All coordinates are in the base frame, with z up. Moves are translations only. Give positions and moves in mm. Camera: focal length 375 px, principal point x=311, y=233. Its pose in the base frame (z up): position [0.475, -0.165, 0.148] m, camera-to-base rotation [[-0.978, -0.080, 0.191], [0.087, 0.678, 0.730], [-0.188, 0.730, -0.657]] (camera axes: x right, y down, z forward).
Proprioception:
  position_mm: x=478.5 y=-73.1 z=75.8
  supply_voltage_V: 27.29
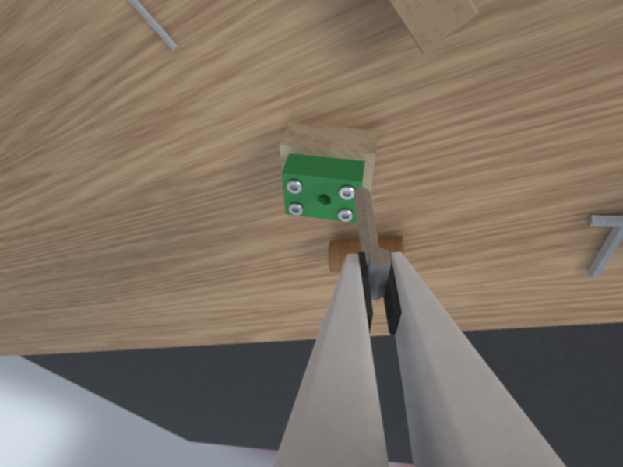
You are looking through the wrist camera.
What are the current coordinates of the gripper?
x=478.5 y=-73.1 z=75.8
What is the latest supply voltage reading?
27.29 V
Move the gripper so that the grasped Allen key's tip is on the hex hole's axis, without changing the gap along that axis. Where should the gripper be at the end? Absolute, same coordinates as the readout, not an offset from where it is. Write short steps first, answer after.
Now at x=478.5 y=-73.1 z=75.8
Move by x=17.2 y=16.4 z=0.0
x: 478.5 + 17.2 = 495.7
y: -73.1 + 16.4 = -56.7
z: 75.8 + 0.0 = 75.8
Final answer: x=495.7 y=-56.7 z=75.8
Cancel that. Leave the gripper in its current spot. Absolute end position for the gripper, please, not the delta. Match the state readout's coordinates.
x=478.5 y=-73.1 z=75.8
